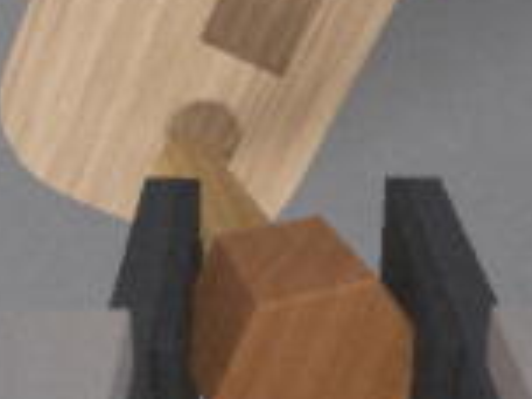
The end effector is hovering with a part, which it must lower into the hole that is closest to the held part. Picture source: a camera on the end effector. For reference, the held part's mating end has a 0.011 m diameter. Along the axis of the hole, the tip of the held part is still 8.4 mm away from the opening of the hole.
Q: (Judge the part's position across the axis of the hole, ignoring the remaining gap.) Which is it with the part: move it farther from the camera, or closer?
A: Move it closer to the camera, 2.8 mm.
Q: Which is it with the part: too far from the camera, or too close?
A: Too far from the camera, 2.8 mm.
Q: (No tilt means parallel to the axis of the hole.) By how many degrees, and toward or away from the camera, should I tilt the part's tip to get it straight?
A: 6 degrees, toward the camera.
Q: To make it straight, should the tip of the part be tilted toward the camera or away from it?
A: The tip should be tilted 6° toward the camera.
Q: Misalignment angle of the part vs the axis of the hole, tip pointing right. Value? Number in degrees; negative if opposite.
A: -16
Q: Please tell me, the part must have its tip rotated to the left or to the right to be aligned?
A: To the right.
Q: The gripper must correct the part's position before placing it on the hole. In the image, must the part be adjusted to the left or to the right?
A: To the right
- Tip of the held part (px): (187, 169)
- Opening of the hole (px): (205, 137)
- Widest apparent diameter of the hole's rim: 71 px
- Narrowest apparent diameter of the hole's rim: 66 px
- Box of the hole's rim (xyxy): [169, 103, 240, 169]
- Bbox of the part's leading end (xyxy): [153, 137, 220, 201]
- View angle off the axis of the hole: 21°
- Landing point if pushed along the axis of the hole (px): (190, 150)
